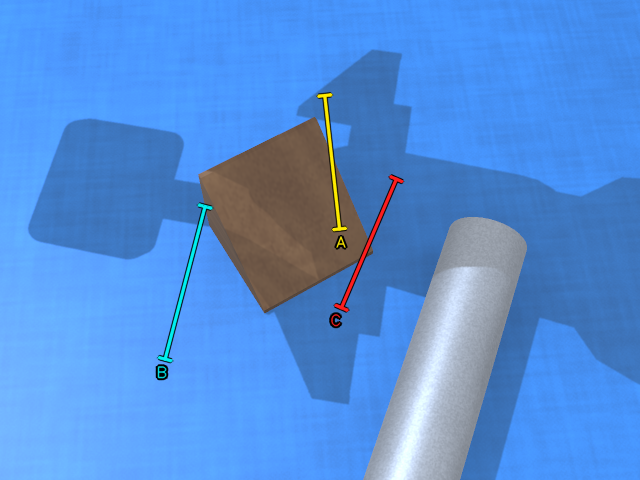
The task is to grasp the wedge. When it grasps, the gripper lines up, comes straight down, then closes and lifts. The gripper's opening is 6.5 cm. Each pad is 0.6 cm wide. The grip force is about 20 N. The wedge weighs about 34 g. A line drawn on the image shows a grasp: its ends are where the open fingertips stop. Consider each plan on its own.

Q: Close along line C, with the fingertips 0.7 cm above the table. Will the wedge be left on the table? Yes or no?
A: Yes

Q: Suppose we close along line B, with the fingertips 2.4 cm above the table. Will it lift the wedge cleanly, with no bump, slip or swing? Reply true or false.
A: false
